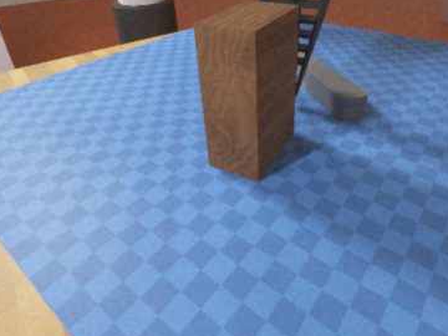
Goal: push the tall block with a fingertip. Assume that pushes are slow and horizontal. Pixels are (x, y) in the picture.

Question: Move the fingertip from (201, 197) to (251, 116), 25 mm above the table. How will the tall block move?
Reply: It slides along with almost no turn.
